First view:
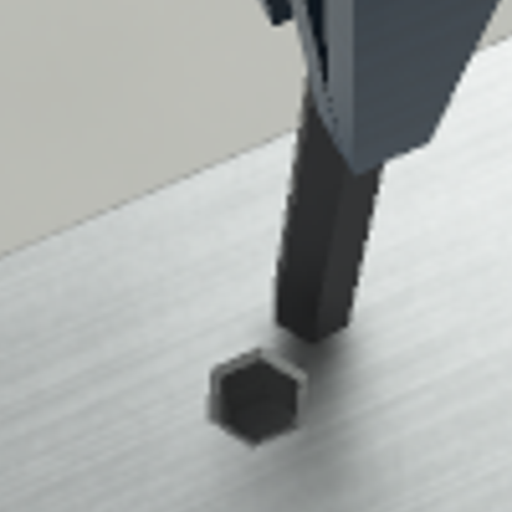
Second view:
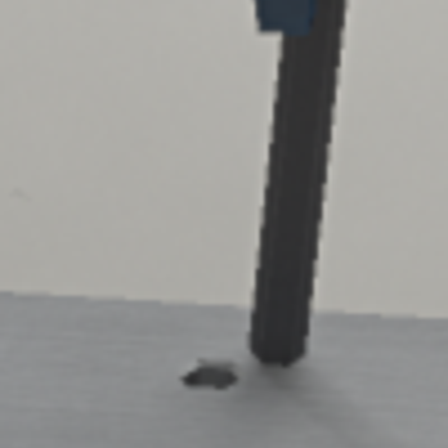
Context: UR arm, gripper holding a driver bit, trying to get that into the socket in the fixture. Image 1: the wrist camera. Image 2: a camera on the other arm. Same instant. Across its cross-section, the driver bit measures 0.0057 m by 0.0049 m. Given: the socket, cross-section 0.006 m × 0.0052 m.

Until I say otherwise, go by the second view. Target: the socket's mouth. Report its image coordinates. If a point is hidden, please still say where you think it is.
(210, 374)
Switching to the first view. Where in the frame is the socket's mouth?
(257, 396)
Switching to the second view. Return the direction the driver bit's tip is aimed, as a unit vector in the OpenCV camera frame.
[-0.11, 0.90, 0.42]
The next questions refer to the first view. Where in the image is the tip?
(310, 306)
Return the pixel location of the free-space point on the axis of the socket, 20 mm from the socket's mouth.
(235, 262)
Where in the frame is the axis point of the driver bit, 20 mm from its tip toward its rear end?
(336, 169)
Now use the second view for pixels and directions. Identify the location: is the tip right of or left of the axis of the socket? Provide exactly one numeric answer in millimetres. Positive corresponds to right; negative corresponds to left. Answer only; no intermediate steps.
6
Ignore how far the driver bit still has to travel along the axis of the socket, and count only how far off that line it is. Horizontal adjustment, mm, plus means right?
-6 mm
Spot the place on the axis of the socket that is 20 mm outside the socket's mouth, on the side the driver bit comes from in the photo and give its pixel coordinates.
(209, 180)
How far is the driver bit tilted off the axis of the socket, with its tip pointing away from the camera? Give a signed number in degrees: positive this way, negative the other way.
4.8
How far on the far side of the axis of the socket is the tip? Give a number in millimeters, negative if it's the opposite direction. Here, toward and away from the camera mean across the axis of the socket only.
3
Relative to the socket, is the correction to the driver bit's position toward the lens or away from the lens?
Toward the lens
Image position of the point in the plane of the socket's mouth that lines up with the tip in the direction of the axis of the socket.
(276, 360)
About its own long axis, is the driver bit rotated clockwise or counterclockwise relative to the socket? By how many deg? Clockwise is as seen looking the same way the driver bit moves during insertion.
Counterclockwise, 5.1°
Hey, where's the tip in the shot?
(276, 354)
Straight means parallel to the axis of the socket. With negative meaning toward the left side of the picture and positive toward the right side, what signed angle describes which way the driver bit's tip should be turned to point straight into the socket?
+5.3°
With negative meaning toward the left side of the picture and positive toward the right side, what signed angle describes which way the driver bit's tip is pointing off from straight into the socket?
-5.3°
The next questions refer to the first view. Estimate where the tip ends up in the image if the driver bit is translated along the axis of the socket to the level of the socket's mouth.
(311, 310)
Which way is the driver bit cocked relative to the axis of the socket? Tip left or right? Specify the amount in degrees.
Left, 6.9°
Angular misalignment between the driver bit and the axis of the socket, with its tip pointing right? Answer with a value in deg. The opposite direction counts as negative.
-6.9
